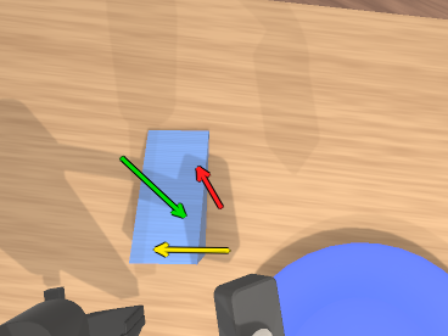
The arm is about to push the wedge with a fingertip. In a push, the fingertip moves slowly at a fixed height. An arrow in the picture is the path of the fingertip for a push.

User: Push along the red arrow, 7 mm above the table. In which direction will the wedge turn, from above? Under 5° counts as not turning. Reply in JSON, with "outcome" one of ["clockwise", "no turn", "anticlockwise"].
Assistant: {"outcome": "anticlockwise"}
